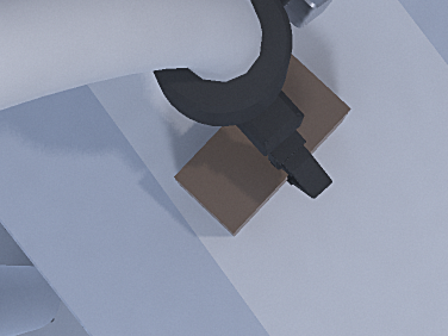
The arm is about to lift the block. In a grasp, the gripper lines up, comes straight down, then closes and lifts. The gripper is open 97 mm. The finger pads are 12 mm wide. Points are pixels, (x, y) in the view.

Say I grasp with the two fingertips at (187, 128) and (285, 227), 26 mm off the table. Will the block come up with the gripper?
Yes
